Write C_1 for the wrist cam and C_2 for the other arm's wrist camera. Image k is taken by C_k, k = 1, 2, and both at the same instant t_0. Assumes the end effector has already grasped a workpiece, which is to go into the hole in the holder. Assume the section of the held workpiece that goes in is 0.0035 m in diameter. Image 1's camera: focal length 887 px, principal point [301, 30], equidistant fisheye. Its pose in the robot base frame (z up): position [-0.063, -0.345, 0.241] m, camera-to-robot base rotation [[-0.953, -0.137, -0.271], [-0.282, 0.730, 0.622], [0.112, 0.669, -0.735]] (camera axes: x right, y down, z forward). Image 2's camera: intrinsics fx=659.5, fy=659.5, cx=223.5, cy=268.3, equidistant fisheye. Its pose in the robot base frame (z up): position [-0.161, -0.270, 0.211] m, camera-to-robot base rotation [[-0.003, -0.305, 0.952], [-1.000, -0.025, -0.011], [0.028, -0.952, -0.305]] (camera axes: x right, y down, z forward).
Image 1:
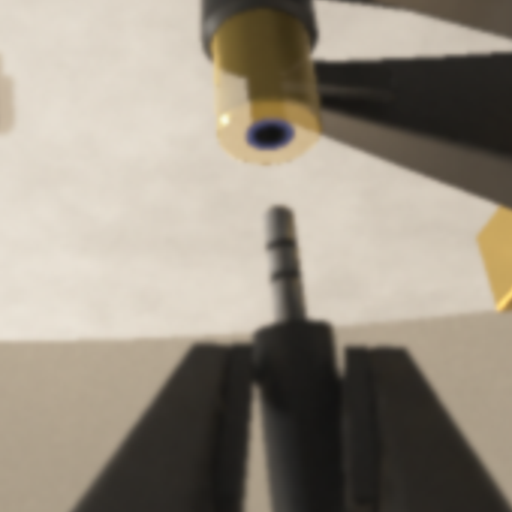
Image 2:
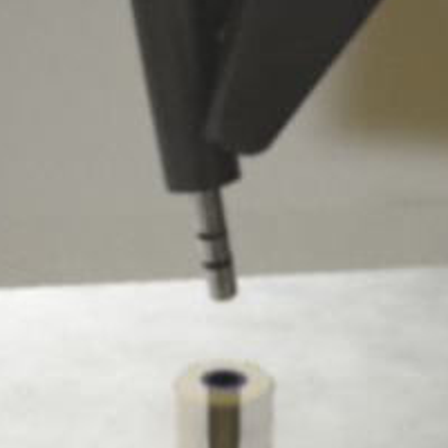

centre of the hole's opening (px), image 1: [269, 134]
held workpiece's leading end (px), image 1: [277, 209]
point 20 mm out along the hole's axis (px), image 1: [285, 283]
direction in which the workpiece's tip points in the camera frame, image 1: [-0.12, -0.80, 0.58]
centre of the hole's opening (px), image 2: [224, 379]
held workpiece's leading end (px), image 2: [224, 297]
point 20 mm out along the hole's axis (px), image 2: [224, 219]
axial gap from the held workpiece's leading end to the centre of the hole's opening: 10.6 mm
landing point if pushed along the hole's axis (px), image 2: [224, 379]
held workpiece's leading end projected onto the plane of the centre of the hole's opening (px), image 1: [269, 134]

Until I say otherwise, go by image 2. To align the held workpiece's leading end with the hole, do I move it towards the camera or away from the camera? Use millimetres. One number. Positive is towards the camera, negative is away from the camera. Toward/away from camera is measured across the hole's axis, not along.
0.0

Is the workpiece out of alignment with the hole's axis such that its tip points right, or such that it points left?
right

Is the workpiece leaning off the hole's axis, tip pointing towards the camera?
no

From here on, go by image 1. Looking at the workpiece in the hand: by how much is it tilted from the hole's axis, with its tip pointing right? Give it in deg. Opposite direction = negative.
-1
